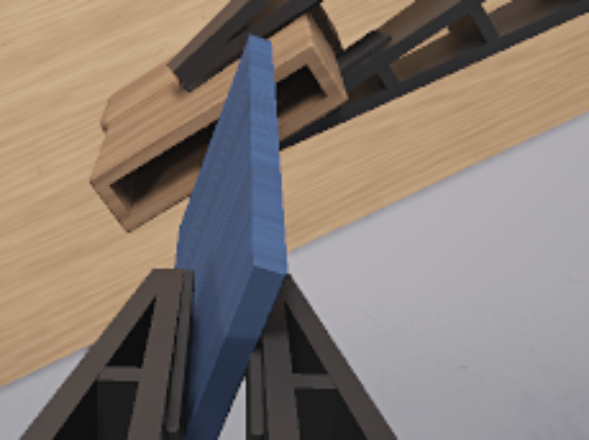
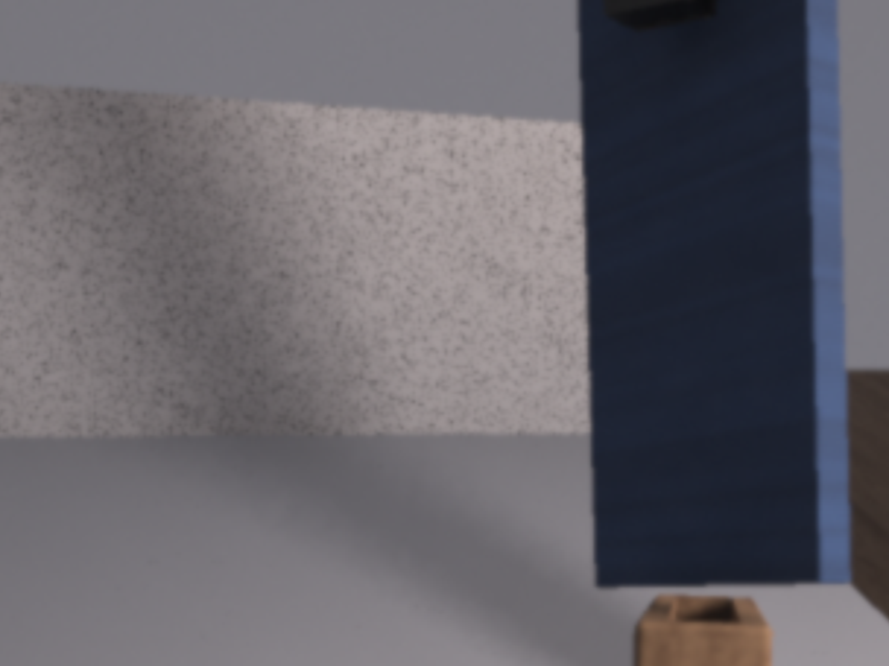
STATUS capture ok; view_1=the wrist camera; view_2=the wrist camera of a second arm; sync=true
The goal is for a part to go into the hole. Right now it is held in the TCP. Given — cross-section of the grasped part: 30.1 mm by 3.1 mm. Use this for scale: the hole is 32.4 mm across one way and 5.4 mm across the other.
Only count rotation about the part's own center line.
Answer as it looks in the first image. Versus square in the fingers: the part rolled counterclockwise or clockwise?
clockwise
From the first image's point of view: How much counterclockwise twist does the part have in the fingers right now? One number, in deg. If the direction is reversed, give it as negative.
-17
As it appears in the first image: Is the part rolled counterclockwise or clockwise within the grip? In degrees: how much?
clockwise, 17°
